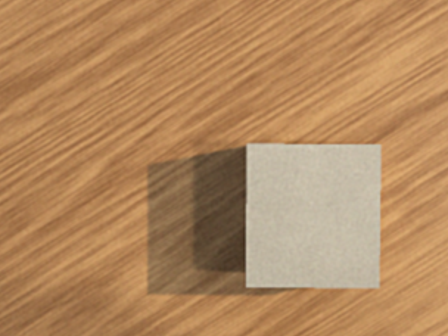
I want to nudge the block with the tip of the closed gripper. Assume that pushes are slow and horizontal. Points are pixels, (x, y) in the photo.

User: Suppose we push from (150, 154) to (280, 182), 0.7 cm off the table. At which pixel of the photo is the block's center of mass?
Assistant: (310, 212)

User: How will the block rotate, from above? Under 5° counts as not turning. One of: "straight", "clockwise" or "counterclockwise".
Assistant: clockwise
